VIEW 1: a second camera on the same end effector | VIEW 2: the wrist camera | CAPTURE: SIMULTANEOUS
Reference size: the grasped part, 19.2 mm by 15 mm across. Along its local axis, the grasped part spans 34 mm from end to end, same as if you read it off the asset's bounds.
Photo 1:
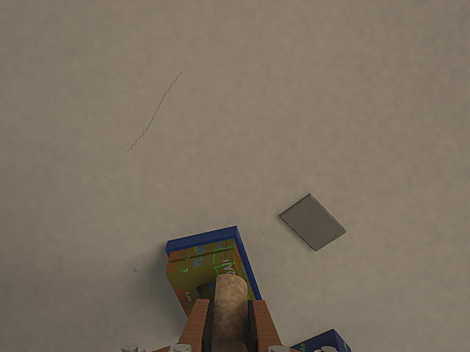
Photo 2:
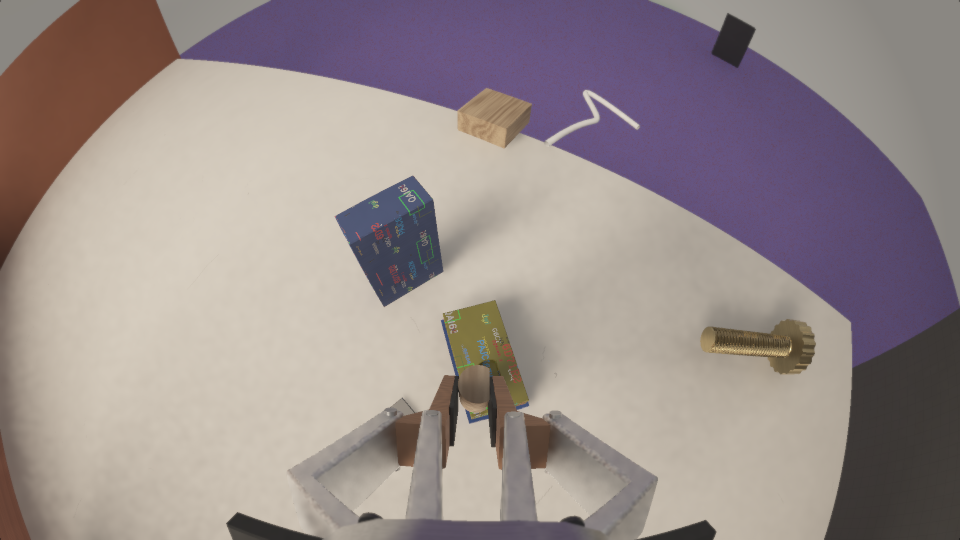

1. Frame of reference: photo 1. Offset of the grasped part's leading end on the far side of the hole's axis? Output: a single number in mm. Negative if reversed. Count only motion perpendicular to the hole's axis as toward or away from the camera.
-14.8

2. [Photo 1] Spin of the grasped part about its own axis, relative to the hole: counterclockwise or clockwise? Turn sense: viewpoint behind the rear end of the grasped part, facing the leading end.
Clockwise

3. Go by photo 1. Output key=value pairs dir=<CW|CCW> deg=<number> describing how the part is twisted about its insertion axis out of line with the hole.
dir=CW deg=17

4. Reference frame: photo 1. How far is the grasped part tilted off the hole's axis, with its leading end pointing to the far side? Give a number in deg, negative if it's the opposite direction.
-2

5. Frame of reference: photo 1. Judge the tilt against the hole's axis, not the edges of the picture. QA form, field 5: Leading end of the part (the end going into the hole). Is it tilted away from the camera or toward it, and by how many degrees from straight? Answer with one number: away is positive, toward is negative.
-2°

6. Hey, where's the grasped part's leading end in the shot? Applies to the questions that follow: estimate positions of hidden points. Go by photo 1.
(227, 287)

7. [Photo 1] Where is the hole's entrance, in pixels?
(211, 296)

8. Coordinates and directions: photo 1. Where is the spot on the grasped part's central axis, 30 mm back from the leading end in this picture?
(225, 342)

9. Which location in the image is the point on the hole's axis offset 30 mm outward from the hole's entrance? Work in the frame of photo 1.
(207, 347)

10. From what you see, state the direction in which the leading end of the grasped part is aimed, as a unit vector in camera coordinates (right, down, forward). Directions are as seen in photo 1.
[0.02, -0.53, 0.85]

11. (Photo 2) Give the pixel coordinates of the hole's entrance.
(490, 375)

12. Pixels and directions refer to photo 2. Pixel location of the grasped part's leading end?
(476, 396)

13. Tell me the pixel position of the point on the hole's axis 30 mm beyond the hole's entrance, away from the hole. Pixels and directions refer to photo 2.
(493, 363)

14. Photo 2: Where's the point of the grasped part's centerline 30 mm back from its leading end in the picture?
(477, 385)

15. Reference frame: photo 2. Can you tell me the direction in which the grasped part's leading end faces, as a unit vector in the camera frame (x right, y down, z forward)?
[-0.04, 0.52, 0.85]

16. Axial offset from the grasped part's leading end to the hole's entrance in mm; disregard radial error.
7.5 mm

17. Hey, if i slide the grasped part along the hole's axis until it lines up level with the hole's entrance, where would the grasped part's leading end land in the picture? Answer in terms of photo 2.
(475, 398)

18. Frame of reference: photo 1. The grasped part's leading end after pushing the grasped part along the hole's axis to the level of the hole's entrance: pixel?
(228, 276)

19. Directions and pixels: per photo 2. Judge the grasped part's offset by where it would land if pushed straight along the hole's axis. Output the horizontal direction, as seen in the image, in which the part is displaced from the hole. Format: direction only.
left

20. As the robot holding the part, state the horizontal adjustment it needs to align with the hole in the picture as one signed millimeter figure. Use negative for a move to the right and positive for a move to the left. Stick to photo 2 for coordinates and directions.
-8.8 mm

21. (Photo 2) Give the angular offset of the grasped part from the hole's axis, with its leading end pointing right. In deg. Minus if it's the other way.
-1

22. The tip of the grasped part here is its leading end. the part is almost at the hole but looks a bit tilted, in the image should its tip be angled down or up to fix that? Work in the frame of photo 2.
its tip should be angled up.
